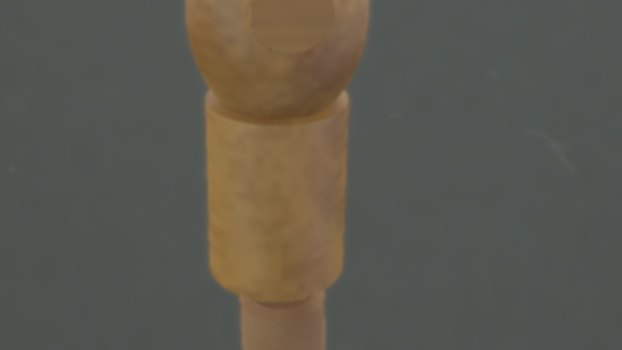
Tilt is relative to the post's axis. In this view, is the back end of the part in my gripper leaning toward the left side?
No

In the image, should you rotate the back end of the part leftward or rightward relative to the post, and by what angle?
Leftward, 2°

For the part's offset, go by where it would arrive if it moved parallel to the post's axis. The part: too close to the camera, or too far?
Too close

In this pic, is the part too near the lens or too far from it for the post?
Too near

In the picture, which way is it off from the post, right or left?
left
